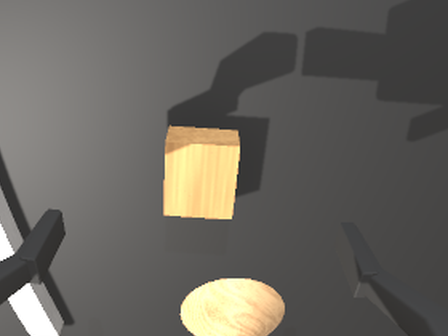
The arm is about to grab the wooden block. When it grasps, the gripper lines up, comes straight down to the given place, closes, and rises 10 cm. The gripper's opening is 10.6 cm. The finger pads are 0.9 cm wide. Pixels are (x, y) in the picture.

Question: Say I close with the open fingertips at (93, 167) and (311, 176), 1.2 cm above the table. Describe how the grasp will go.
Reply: It's held firmly, and lifts cleanly.
